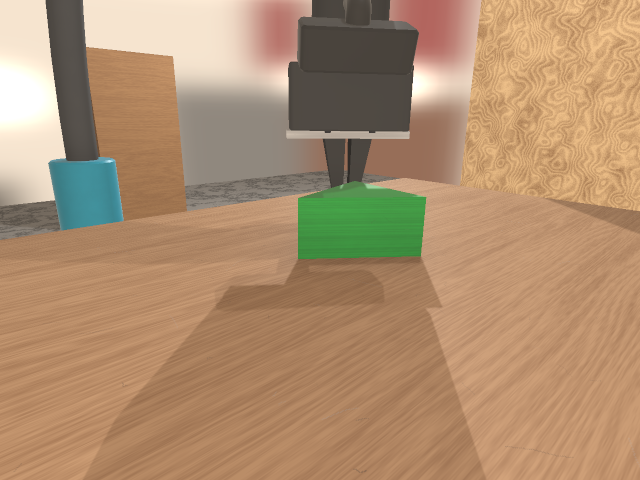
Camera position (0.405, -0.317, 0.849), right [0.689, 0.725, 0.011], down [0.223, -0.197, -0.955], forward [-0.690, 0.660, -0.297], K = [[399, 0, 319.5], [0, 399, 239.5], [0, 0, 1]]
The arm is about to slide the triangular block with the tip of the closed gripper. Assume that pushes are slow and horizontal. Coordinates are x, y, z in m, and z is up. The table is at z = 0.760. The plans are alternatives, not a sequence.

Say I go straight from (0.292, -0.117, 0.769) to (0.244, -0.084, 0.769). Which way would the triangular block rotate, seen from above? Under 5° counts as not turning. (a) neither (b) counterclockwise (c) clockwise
b

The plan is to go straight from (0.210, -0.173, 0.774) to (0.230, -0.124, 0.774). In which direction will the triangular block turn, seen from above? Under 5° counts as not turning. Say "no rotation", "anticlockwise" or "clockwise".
anticlockwise

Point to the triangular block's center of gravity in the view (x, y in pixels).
(358, 219)
